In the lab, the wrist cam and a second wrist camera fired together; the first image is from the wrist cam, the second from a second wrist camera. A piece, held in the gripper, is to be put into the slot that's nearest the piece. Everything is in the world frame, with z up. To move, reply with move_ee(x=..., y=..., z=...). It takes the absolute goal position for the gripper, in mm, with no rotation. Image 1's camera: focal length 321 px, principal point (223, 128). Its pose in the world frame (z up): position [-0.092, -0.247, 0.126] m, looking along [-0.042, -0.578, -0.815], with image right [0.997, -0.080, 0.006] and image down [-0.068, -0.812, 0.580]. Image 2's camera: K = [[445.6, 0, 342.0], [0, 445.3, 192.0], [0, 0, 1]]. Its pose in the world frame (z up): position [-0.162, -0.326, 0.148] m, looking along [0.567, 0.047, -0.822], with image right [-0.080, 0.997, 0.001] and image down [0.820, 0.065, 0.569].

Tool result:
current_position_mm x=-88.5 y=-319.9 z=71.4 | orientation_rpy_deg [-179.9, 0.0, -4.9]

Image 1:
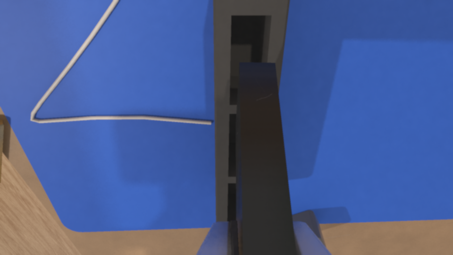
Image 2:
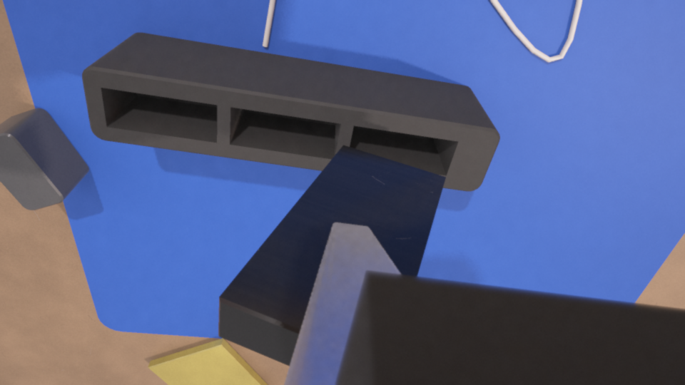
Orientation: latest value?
[-179.9, 0.0, -4.9]
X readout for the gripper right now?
-88.5 mm
